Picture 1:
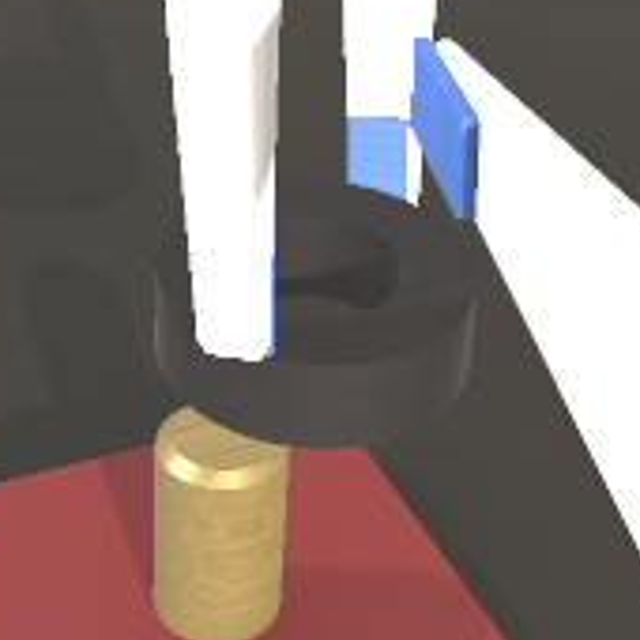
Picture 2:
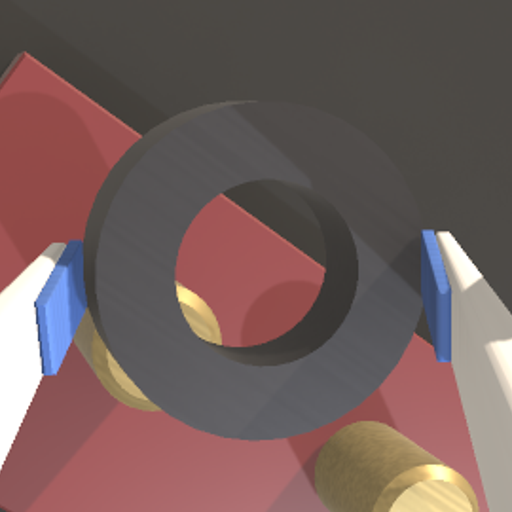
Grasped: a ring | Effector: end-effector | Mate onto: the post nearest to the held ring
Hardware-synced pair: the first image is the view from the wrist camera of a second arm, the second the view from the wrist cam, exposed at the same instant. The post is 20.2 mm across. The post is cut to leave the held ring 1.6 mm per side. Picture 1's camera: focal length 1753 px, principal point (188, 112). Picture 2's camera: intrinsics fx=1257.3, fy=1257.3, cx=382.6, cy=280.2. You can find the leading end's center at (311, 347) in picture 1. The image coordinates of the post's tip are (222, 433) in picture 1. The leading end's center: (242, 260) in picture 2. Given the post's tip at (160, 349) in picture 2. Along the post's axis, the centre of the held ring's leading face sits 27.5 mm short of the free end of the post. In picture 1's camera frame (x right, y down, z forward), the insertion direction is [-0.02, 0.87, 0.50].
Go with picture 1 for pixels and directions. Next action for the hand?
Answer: Shift the ring 11.9 mm left and 13.4 mm to the far side. Then slide it straight on.
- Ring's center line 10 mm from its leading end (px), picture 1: (315, 286)
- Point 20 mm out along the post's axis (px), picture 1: (226, 326)
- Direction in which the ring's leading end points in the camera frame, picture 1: [-0.02, 0.87, 0.50]
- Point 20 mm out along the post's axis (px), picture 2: (186, 376)
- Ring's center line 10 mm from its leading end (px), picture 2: (262, 270)
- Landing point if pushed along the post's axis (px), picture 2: (199, 240)
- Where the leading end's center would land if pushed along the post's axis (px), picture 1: (300, 500)

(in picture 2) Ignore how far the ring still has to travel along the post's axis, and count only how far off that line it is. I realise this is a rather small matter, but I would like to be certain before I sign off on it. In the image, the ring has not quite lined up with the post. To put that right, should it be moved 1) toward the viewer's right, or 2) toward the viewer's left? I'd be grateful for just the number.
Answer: 2

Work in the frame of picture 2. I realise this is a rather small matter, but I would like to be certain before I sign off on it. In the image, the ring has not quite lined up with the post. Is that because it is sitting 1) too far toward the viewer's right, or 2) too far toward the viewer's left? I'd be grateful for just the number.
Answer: 1
